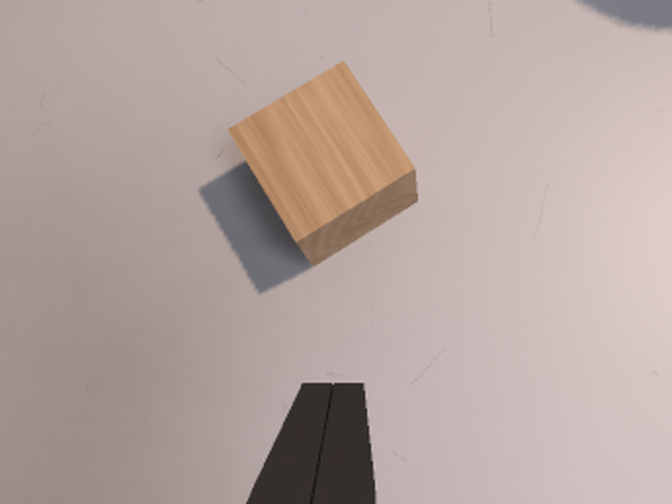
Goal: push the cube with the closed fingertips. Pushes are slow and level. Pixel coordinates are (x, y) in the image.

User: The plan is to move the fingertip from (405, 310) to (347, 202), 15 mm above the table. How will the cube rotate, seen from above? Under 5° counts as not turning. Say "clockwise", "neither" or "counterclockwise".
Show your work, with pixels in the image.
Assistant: In the image, it goes mostly up.
The center of mass is at (328, 167).
The push's line passes through the center of mass.
Pushing up, through the center of mass, slides it with almost no turn.
Answer: neither
